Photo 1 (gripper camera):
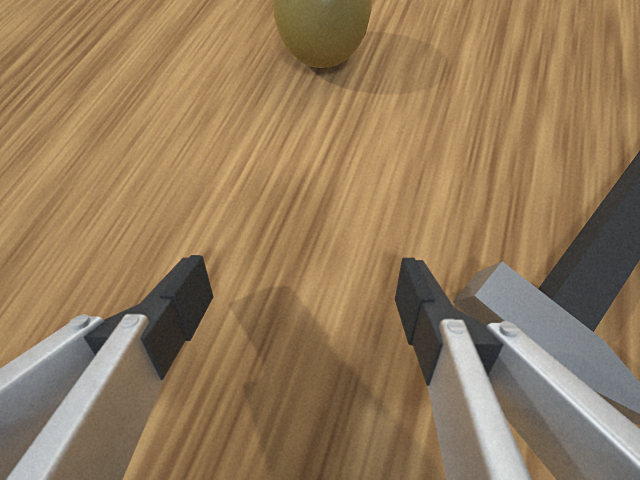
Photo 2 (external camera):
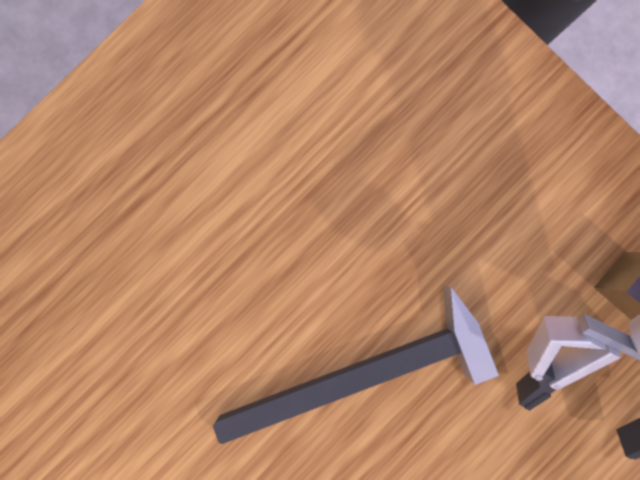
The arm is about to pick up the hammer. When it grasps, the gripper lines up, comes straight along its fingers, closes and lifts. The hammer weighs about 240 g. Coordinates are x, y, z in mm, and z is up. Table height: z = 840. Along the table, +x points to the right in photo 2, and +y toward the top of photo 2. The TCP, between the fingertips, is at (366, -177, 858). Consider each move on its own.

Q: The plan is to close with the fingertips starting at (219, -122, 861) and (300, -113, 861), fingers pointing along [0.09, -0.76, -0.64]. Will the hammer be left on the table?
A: No

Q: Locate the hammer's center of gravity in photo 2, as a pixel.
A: (447, 346)

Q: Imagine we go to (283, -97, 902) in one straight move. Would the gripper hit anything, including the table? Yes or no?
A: No
